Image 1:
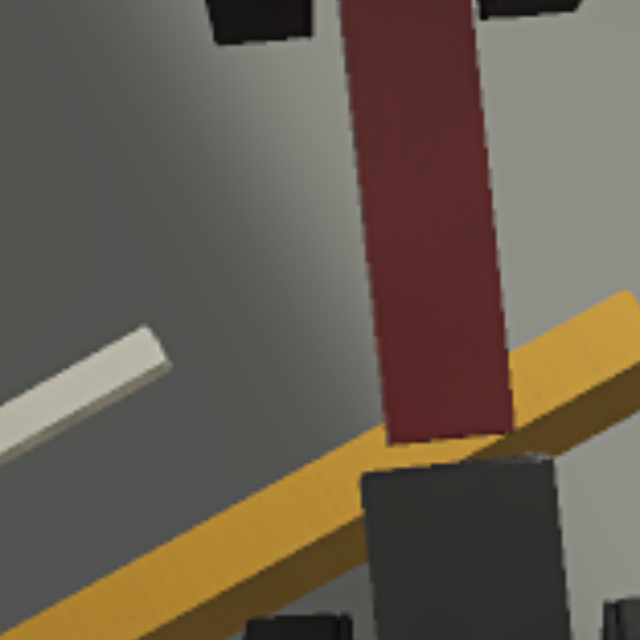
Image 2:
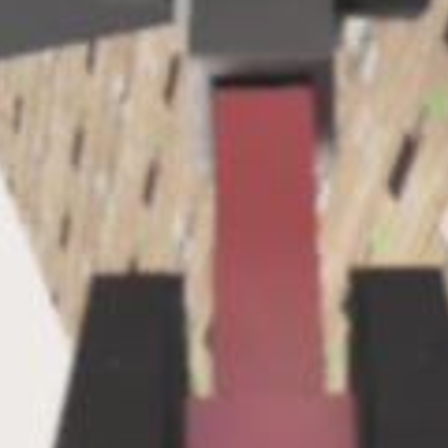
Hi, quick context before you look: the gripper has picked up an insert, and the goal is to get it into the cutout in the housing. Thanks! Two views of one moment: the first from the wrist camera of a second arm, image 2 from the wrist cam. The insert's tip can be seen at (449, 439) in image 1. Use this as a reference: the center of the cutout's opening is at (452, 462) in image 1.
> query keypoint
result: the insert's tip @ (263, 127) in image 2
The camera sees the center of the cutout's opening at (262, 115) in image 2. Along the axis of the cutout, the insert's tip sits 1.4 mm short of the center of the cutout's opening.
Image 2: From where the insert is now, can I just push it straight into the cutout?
Yes. It's lined up and straight, so push it straight in.
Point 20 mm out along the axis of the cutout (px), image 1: (416, 126)
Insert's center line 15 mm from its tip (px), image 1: (422, 187)
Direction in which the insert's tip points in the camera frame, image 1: [0.11, 0.99, 0.12]
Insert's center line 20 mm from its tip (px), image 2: (267, 306)
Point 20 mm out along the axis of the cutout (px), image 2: (266, 292)
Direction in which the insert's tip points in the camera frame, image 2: [-0.01, -0.71, 0.71]
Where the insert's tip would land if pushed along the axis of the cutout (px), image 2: (262, 115)
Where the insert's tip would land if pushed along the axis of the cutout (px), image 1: (452, 462)
